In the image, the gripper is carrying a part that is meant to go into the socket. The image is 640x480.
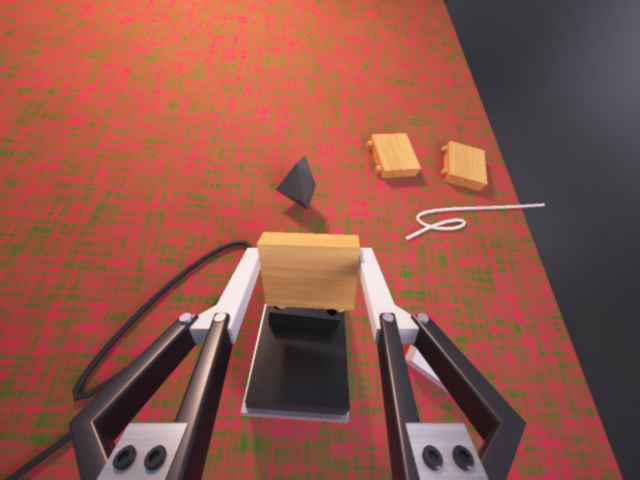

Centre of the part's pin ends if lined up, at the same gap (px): x=308, y=297

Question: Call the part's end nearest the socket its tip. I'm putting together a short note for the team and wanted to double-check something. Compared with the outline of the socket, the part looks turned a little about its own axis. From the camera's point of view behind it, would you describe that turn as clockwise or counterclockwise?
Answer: Clockwise

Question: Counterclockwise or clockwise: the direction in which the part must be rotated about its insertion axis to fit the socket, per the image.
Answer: counterclockwise
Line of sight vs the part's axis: 44 degrees
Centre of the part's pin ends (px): x=310, y=307
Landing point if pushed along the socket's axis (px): x=308, y=318

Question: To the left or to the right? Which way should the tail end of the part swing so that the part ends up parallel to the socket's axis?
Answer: Right

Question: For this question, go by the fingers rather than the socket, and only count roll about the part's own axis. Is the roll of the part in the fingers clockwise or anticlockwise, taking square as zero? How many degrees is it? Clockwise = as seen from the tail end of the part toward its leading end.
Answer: Clockwise, 4 degrees
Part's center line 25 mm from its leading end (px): x=310, y=280
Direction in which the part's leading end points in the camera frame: [0.00, 0.86, 0.51]

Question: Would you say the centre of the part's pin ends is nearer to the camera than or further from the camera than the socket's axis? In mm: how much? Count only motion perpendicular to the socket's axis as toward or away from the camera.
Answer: Nearer, 8.3 mm

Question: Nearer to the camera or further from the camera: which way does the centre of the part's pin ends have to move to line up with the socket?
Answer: Further

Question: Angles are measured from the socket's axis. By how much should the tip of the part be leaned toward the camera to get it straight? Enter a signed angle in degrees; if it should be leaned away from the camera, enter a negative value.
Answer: -9°
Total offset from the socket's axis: 9.0 mm
